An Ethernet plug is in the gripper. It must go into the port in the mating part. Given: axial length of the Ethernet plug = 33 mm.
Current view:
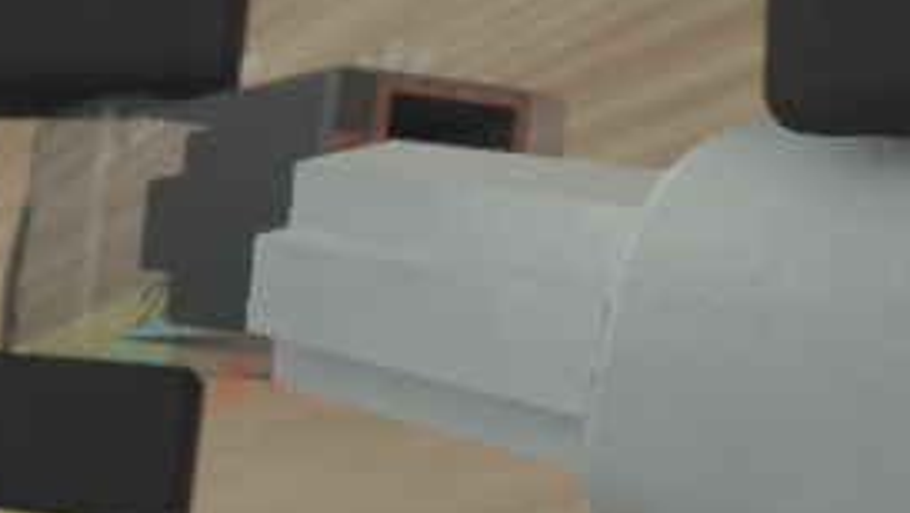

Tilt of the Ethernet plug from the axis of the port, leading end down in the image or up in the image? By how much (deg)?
up, 15.6°
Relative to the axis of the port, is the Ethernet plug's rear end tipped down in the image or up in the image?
down
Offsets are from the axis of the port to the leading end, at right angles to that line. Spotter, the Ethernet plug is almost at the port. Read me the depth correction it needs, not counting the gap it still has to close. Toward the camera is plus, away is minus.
-8.8 mm
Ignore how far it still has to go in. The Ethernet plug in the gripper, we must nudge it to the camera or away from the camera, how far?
Away from the camera, 8.8 mm.
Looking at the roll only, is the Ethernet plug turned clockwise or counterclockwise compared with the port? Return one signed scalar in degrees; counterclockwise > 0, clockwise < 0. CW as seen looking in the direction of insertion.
16.6
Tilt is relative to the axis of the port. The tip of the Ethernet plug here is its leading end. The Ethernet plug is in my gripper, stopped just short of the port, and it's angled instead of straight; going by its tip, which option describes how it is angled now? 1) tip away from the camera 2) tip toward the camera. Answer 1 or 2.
2
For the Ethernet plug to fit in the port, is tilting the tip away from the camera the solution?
Yes
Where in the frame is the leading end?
(327, 261)
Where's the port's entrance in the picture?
(440, 214)
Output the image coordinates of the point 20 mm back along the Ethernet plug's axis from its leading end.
(854, 366)
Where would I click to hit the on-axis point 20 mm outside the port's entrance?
(906, 168)
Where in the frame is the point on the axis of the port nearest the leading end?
(481, 210)
